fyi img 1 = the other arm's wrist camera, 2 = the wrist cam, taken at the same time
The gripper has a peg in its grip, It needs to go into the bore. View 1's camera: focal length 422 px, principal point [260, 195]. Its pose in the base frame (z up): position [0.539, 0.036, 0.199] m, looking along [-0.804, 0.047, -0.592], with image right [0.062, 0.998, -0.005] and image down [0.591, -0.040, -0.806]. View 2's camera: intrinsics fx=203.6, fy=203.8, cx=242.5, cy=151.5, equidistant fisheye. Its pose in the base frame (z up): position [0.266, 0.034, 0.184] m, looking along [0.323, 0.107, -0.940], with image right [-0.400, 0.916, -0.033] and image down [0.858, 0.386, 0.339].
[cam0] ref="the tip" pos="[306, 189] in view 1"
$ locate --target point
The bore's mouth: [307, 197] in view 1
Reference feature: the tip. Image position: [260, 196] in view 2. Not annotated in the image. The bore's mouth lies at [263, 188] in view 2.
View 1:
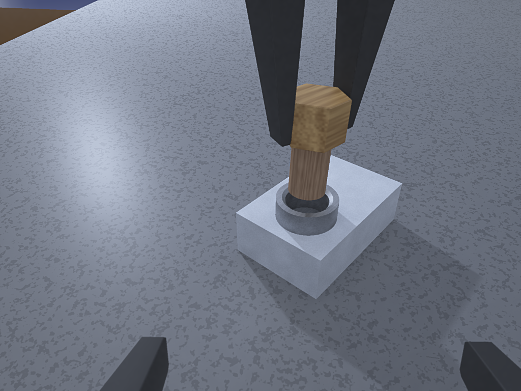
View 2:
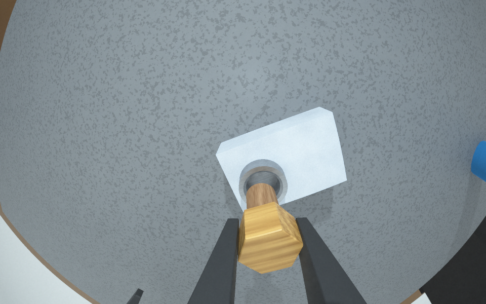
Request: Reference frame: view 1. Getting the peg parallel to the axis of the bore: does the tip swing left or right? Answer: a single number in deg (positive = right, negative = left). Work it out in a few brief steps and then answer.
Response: Tip at [306, 189]
50 mm back along its center line: [315, 110]
If it were straight, that would be at [312, 111]
The difference has a component of 3.1 px right
At about 1.92 px/mm, that's 3.1 / 1.92 = 1.6 mm
Its rear end leans asin(1.6 / 50) = 2° that way, so its tip points left
Answer: 2

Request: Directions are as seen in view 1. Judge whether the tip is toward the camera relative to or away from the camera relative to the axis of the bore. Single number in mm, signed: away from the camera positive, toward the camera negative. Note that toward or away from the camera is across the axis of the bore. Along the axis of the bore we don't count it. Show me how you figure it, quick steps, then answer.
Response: View 1: tip at [306, 189], bore at [307, 197]
View 2: tip at [260, 196], bore at [263, 188]
Let g be the gap along the axis, d the offset away from view 1's camera, and s the offset to the right in view 1
s ≈ -0.8 mm
In view 1 it looks 4.6 mm out along the axis: 0.81 g + 0.59 d = 4.6
In view 2 it looks 5.3 mm out along the axis: 0.51 g - 0.63 d + 0.59 s = 5.3
Solving: g = 7.8 mm, d = -2.9 mm
Answer: -2.9

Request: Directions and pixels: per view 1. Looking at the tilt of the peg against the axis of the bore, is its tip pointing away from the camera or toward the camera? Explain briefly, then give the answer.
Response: If it were straight, the peg would be seen about 55° from end-on
It's seen about 57° from end-on
Its rear end leans 57 - 55 = 2° away from the camera, so its tip points toward the camera
Answer: Toward
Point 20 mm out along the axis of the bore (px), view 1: [309, 169]
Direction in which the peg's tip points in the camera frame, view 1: [-0.03, 0.82, 0.57]
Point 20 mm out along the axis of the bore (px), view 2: [264, 203]
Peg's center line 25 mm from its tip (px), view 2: [264, 216]
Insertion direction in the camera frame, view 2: [0.03, -0.34, 0.94]
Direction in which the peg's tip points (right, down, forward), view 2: [-0.01, -0.33, 0.94]
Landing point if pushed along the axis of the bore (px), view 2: [260, 190]
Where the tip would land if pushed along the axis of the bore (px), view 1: [305, 200]
